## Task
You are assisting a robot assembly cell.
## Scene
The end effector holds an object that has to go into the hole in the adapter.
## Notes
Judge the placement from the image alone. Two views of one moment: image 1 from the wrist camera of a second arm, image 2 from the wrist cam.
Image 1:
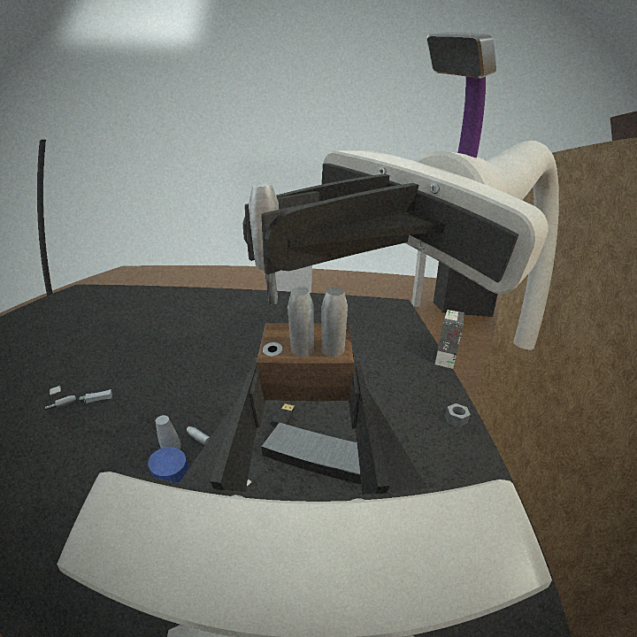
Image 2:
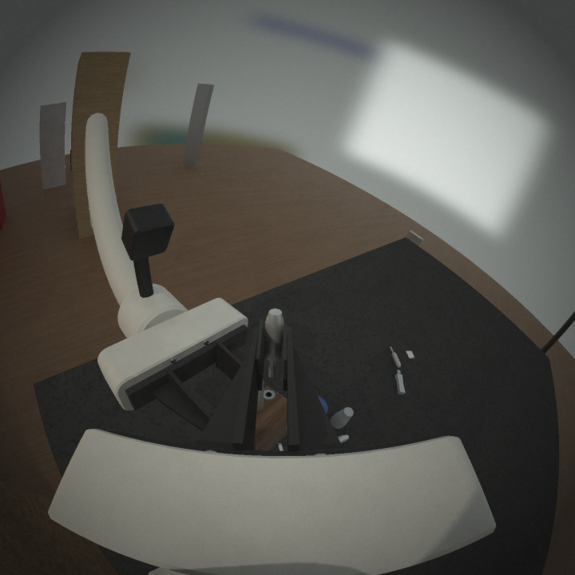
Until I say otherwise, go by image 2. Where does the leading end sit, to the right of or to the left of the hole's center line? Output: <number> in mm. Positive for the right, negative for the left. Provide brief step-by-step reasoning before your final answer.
Leading end at (271, 376), hole at (268, 394)
Gap along the axis ≈ 23.2 mm
Pushed straight in, it lands at (269, 398)
Its miss has a component of 1.2 px to the right
Scale that way ≈ 1.42 px/mm
Offset = 1.2 / 1.42 = 0.8 mm
=> 0.8
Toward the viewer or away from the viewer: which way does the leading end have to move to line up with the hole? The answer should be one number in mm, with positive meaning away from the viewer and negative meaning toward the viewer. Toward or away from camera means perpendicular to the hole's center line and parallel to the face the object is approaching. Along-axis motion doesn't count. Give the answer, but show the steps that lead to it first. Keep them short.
Image 2: leading end at (271, 376), hole at (268, 394)
Image 1: leading end at (273, 303), hole at (272, 349)
Let g be the gap along the axis, d the offset away from image 2's camera, and s the offset to the right in image 2
s ≈ 0.9 mm
In image 2 it looks 12.1 mm out along the axis: 0.64 g + 0.77 d = 12.1
In image 1 it looks 18.8 mm out along the axis: 0.74 g - 0.29 d + 0.61 s = 18.8
Solving: g = 23.2 mm, d = -3.6 mm
=> 3.6
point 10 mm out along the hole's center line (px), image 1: (270, 332)
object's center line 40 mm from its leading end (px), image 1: (263, 208)
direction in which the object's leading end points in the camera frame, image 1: [0.01, 0.80, 0.60]
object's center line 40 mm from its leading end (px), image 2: (274, 325)
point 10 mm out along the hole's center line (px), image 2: (269, 385)
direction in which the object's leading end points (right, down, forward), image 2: [-0.08, 0.90, 0.44]
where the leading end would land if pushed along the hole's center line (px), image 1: (278, 344)
